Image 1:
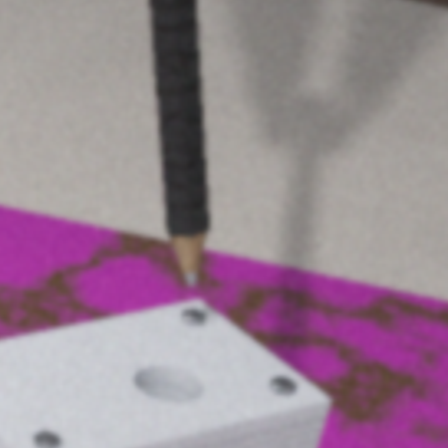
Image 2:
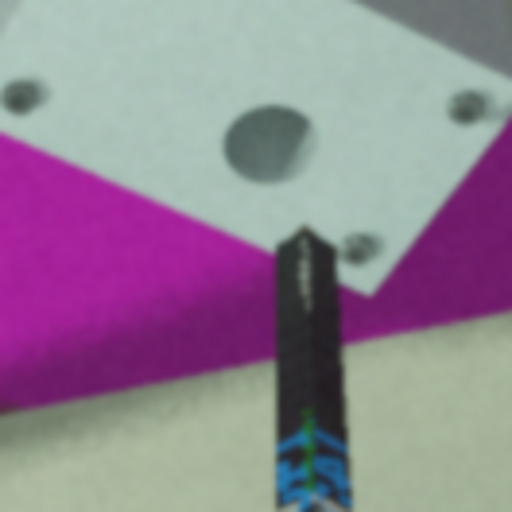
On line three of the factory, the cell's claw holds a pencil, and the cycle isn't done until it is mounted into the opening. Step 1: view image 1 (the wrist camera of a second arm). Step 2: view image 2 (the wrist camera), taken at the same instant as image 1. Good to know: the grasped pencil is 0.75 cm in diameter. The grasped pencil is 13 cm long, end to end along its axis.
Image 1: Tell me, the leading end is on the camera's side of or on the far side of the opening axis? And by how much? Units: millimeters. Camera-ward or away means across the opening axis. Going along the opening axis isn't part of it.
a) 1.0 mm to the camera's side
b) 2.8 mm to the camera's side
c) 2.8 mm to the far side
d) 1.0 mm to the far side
c
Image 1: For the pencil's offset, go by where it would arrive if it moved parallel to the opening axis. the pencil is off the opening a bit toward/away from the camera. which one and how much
away, 2.8 mm
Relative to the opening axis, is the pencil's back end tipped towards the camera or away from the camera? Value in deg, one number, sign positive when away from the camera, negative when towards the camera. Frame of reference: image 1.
1
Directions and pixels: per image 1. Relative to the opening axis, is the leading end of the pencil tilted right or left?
Right
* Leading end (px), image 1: (191, 284)
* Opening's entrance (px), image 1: (168, 383)
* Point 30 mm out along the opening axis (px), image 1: (207, 217)
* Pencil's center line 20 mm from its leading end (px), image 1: (183, 165)
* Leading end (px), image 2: (304, 226)
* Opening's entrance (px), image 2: (271, 145)
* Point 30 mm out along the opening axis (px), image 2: (287, 306)
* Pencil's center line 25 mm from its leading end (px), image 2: (307, 322)
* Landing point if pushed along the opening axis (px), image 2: (294, 139)
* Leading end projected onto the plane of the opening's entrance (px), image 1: (170, 375)
